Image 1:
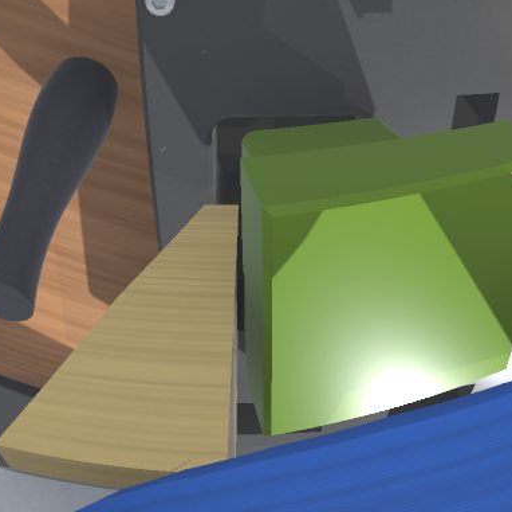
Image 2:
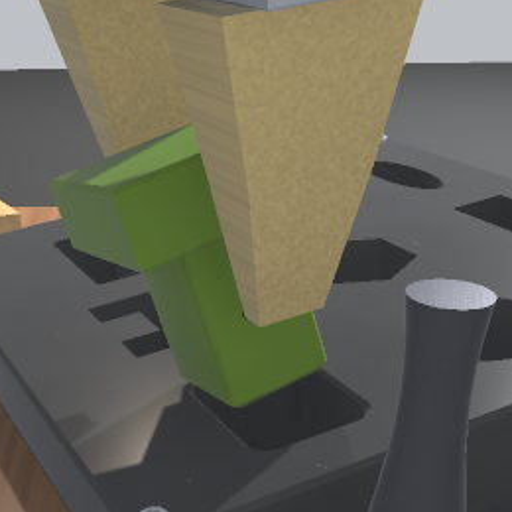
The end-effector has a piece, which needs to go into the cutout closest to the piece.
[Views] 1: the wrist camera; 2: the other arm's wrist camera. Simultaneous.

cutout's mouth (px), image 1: (292, 171)
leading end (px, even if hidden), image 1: (312, 171)
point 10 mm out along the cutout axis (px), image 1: (295, 197)
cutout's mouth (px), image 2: (275, 396)
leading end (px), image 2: (251, 372)
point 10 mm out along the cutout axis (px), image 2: (272, 356)
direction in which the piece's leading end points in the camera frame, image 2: [0.31, 0.85, 0.43]
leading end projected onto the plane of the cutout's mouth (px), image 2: (253, 393)
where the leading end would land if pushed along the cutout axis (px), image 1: (310, 158)
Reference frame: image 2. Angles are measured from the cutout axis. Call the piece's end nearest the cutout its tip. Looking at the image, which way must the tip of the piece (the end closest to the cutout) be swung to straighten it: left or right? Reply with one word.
left
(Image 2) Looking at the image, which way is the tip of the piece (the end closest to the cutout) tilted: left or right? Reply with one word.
right
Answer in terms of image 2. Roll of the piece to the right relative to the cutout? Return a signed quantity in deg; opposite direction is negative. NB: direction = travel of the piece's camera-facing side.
0
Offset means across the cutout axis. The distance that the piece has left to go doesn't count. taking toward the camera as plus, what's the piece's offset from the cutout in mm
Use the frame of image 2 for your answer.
-2.1 mm
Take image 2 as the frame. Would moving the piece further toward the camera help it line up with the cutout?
Yes
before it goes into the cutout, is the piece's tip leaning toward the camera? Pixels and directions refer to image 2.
yes
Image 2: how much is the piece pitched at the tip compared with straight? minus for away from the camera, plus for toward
+6°
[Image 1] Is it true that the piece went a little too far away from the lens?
No
